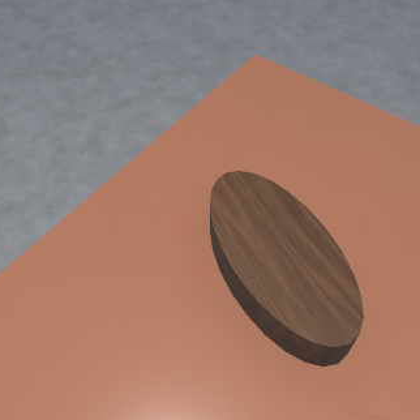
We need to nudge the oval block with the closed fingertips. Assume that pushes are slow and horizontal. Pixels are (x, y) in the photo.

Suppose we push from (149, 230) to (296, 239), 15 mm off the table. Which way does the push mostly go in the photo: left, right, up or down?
right

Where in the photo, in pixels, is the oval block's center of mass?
(278, 261)

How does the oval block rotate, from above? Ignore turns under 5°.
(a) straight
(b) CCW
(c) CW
c
